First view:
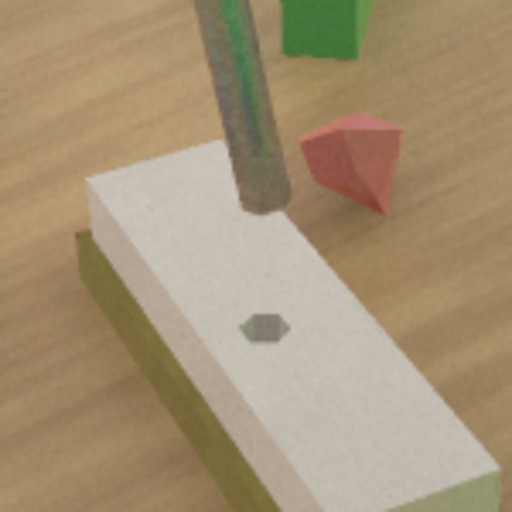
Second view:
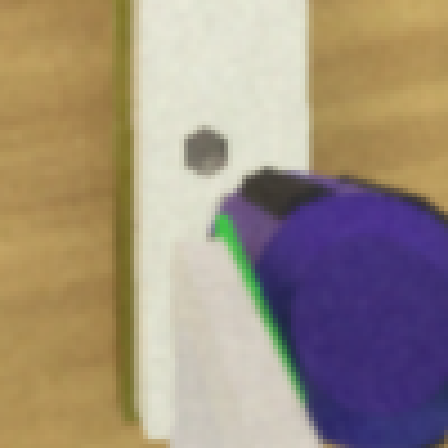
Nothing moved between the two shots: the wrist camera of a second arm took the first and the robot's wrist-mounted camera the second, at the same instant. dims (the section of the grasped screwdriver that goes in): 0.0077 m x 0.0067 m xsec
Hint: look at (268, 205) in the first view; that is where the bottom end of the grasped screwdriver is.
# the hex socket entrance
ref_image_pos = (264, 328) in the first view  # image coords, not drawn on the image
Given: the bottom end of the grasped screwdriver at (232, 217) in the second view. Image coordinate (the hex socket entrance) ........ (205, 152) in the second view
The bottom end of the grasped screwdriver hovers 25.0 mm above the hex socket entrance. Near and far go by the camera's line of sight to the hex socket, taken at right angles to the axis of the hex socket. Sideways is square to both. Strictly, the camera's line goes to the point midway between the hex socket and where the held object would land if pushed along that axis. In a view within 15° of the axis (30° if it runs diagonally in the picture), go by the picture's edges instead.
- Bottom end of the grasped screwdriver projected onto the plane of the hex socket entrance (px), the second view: (206, 170)
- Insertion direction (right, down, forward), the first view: [0.05, 0.82, 0.57]
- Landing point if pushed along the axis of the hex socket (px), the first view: (272, 338)
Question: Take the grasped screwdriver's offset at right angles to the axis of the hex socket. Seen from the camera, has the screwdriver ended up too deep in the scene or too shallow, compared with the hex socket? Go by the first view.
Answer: Too shallow
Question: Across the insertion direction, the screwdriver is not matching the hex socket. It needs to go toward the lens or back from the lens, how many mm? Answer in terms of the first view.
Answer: Back from the lens, 2.5 mm.
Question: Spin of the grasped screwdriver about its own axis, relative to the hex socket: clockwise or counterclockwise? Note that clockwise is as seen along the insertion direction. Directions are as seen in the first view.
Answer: Counterclockwise
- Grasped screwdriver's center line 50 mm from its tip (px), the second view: (263, 240)
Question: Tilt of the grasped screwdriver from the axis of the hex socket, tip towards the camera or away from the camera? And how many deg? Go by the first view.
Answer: Towards, 10 deg
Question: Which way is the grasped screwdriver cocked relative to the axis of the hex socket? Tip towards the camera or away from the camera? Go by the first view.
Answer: Towards
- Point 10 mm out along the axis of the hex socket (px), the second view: (215, 169)
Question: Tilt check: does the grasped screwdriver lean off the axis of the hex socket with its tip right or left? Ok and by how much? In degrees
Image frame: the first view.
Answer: Right, 10 deg
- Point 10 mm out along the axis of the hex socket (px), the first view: (262, 277)
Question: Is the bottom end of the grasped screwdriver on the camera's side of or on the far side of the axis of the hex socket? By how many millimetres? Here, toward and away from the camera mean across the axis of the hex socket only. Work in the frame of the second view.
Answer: Far side, 2.4 mm
